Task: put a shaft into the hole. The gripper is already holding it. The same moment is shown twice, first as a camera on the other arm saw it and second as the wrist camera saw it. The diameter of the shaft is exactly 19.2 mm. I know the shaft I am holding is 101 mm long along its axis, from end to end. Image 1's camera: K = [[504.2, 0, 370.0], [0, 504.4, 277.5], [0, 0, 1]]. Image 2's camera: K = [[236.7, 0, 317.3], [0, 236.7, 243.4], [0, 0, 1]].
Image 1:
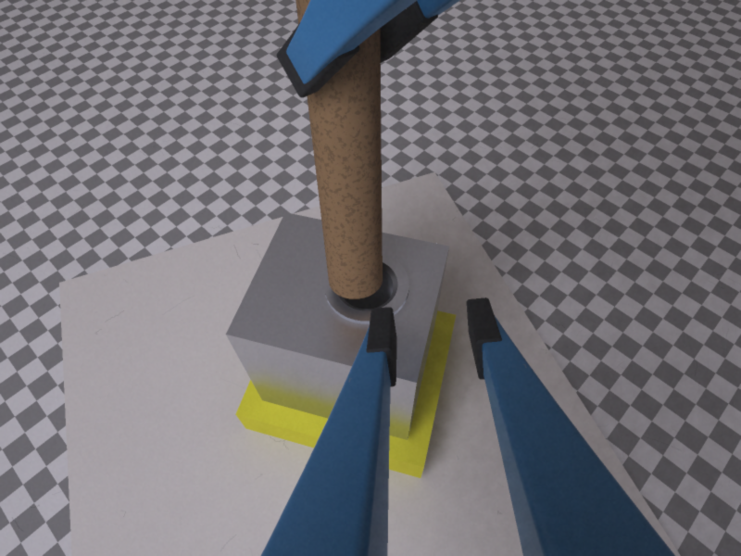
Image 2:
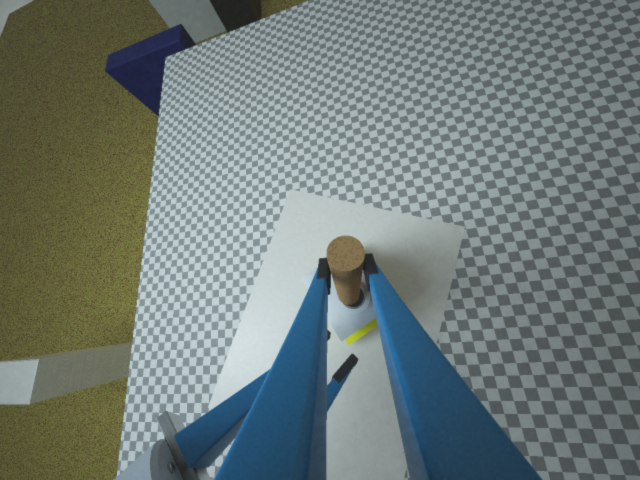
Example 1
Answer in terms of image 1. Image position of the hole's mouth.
[366, 283]

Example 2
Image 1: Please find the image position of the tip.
[355, 279]

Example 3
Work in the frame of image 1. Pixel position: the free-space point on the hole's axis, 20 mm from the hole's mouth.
[365, 251]

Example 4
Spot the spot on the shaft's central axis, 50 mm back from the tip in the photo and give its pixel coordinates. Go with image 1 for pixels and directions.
[347, 156]

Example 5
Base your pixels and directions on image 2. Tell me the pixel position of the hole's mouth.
[352, 296]

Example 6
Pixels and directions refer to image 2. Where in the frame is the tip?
[348, 293]

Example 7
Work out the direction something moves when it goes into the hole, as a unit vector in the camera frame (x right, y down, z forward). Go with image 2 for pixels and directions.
[0.25, 0.24, 0.94]

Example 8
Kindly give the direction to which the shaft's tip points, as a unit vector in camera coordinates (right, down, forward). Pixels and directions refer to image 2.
[0.13, 0.39, 0.91]

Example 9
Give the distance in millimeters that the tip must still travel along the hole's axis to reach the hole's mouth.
4.4 mm

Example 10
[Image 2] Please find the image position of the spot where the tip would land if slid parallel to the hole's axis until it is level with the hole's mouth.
[349, 293]

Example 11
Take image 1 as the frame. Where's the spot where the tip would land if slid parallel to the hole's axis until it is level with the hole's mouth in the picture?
[356, 285]

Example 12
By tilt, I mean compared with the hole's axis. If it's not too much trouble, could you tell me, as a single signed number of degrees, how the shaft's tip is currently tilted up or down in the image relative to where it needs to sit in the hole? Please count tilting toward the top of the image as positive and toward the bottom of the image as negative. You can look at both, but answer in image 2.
-9°

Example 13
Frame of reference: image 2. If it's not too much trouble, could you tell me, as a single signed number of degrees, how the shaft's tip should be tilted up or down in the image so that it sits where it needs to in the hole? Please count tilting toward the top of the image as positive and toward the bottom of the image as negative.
+9°

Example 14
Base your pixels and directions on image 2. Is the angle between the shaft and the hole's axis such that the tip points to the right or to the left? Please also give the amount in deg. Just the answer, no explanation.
Left, 7 degrees

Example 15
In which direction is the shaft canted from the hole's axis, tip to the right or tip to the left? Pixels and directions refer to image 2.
Left

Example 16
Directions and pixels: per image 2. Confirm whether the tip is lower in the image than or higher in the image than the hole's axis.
Higher

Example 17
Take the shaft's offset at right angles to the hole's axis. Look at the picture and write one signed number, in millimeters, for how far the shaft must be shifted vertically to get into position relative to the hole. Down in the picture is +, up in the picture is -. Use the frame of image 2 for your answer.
+1.9 mm

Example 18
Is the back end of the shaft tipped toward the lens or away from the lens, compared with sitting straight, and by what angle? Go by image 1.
Away from the lens, 11°

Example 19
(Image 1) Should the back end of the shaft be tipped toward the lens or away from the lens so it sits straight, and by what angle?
Toward the lens, 11°
